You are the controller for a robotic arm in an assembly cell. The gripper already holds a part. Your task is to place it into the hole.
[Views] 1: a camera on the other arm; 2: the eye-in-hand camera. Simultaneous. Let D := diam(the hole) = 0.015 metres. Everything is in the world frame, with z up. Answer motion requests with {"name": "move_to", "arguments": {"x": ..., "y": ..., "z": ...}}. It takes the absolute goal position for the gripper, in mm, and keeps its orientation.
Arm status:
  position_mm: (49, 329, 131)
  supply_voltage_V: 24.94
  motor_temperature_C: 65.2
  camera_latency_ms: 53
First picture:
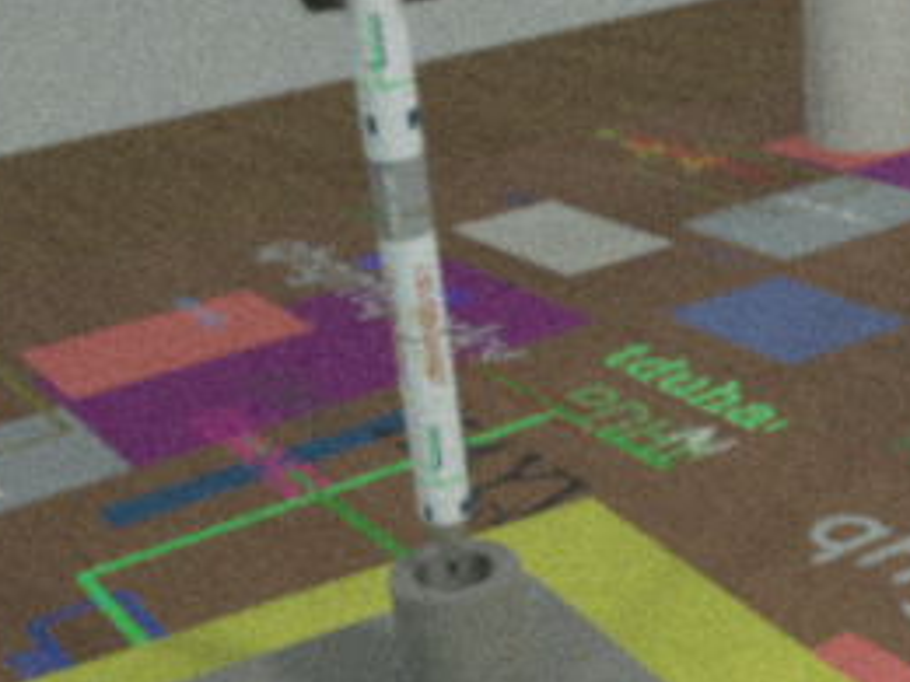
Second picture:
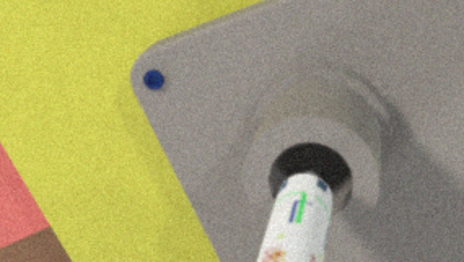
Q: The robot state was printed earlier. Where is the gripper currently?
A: (49, 329, 131)
